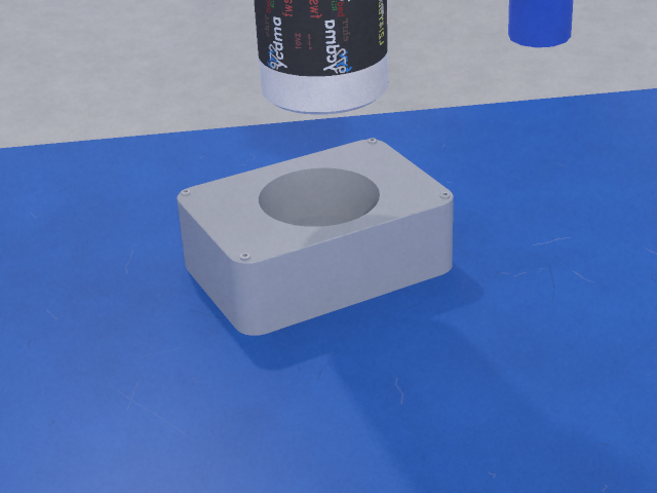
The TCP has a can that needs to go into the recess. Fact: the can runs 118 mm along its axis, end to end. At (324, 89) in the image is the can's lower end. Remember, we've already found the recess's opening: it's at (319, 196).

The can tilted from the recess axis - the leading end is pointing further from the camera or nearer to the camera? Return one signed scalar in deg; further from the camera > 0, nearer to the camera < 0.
0.1

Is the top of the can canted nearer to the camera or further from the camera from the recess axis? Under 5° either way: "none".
none

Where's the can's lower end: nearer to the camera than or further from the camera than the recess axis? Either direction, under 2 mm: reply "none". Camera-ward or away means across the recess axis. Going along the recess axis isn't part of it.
Nearer

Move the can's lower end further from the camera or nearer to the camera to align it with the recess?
Further
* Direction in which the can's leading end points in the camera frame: [0.04, 0.85, 0.52]
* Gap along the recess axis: 56.5 mm
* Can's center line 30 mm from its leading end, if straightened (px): (321, 22)
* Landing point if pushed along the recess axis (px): (330, 204)
